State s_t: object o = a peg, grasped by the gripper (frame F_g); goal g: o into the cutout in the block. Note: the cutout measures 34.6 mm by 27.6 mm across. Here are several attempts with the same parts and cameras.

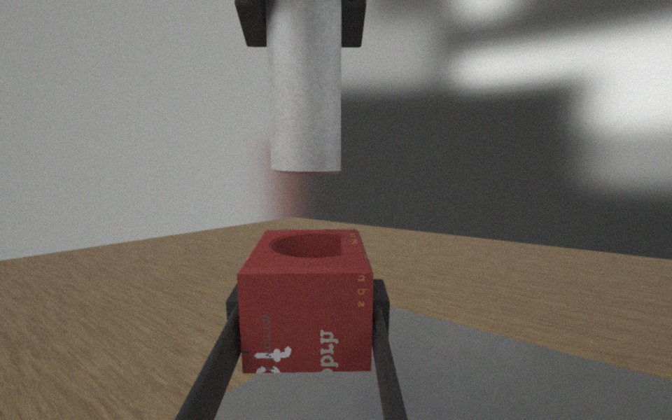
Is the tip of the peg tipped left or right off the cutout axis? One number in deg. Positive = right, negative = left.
0
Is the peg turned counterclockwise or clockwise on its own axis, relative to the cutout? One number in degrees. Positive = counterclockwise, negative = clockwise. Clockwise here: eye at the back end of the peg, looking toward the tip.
0
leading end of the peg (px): (315, 170)
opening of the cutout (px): (315, 242)

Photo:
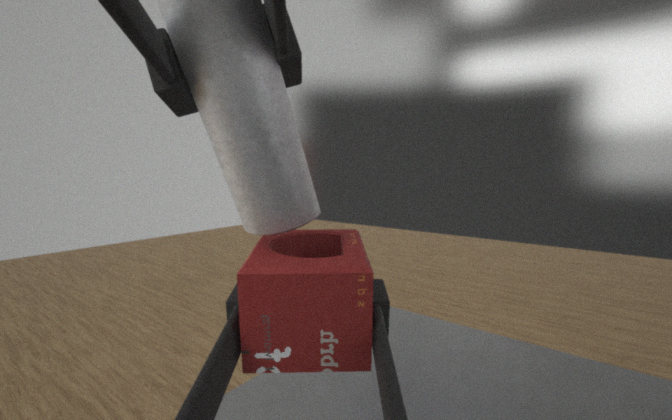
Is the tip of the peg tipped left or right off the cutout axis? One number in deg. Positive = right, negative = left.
15
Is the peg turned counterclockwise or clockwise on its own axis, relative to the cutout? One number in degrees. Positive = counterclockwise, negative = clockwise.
27
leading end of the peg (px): (285, 215)
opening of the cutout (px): (315, 242)

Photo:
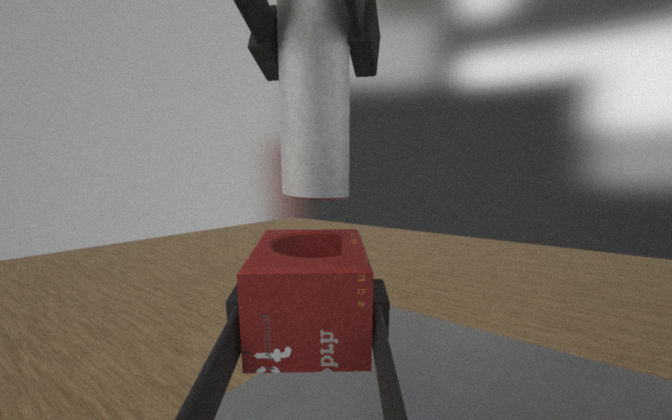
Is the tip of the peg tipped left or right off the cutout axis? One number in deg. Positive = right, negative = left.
0
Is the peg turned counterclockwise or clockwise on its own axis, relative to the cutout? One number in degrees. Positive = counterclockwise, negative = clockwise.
0
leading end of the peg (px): (323, 194)
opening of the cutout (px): (315, 242)

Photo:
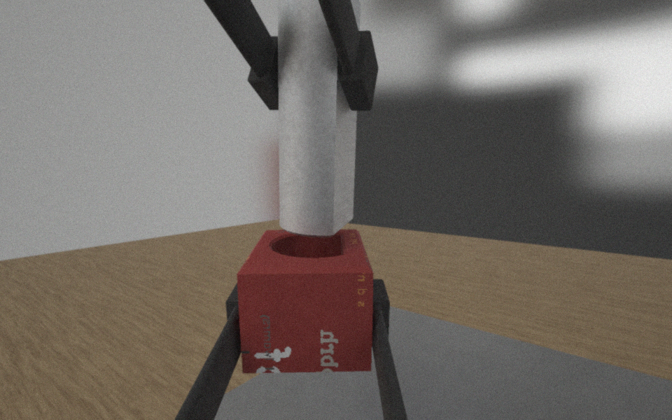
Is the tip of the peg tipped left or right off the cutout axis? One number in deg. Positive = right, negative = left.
-1
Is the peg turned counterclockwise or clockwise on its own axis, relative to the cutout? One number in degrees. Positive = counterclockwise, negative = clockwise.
-19
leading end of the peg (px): (321, 226)
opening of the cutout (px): (315, 242)

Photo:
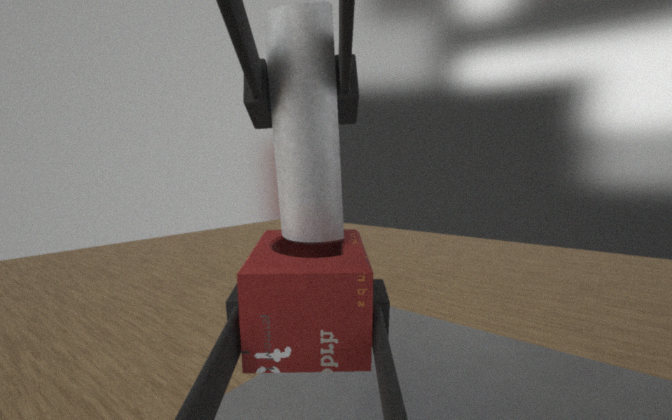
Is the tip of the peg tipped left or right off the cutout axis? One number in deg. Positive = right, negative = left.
3
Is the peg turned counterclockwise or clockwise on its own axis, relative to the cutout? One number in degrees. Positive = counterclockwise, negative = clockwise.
0
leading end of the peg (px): (320, 233)
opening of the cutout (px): (315, 242)

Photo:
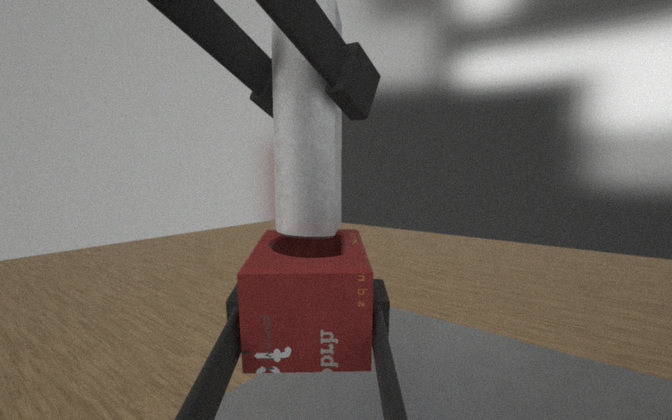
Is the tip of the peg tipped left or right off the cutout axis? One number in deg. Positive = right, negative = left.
0
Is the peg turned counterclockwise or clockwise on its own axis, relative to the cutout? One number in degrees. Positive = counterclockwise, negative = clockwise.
-7
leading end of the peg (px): (315, 230)
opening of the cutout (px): (315, 242)

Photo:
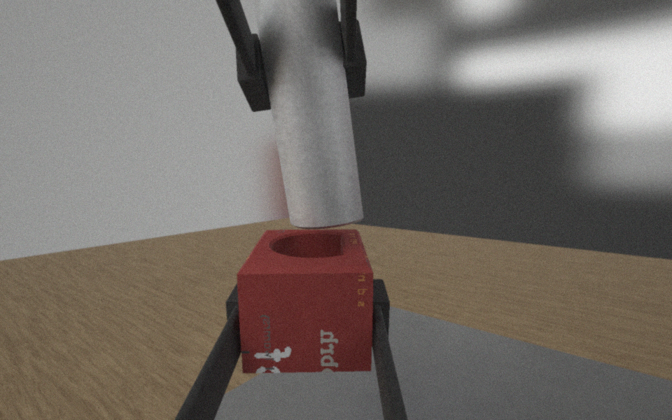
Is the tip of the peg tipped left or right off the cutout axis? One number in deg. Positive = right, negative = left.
8
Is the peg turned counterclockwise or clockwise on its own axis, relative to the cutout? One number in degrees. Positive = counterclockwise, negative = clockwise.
11
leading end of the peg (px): (331, 218)
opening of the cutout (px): (315, 242)
